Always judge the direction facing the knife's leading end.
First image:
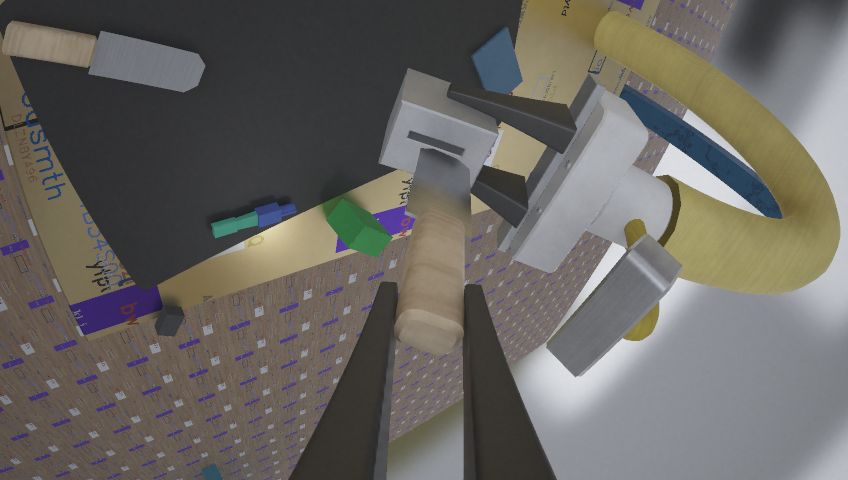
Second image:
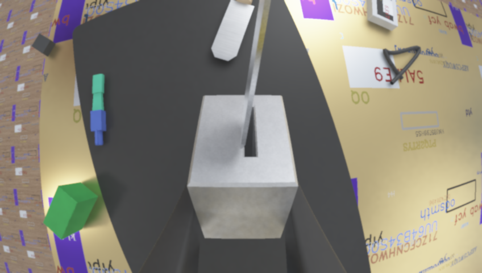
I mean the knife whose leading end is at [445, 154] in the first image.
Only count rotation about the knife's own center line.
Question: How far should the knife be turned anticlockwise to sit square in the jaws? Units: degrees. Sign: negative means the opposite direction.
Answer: -22
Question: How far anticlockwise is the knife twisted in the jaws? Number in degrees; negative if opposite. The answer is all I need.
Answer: +22
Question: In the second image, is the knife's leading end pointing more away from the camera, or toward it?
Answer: away
